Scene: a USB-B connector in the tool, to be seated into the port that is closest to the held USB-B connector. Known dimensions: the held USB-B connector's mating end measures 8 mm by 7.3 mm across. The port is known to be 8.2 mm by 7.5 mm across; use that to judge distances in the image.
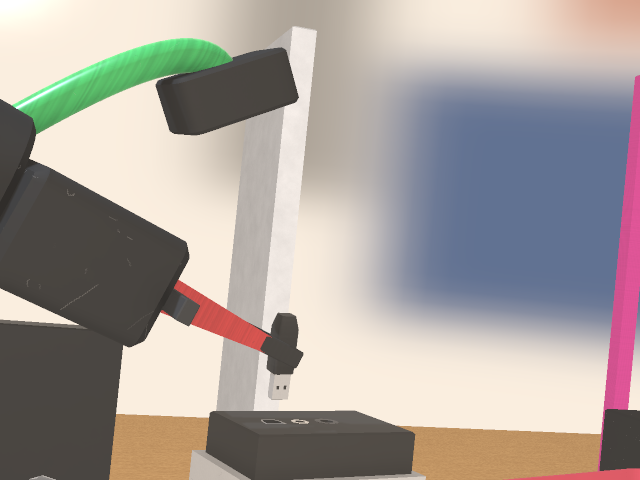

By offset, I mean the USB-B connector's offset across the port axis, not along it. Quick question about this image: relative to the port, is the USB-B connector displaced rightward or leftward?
It's displaced rightward.
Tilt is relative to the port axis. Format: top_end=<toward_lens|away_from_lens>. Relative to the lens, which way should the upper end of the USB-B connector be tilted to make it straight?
top_end=away_from_lens
